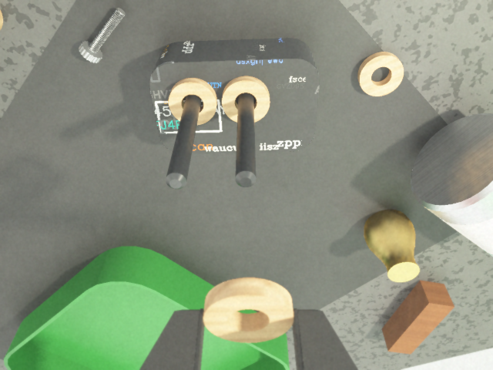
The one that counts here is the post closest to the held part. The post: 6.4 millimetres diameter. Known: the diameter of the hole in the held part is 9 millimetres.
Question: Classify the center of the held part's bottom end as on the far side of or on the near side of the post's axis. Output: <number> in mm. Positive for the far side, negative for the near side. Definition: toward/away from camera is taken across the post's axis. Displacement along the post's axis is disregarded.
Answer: 0

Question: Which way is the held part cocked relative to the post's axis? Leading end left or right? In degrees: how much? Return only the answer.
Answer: 0°

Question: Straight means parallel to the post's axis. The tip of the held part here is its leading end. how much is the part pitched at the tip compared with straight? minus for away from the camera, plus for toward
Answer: +3°
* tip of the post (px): (245, 182)
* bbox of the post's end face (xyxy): [239, 177, 251, 186]
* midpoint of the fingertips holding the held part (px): (248, 314)
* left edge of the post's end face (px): (239, 182)
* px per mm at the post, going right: 3.3
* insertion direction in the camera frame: [0.00, -0.63, 0.78]
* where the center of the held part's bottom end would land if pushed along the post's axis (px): (247, 181)
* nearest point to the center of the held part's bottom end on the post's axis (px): (245, 303)
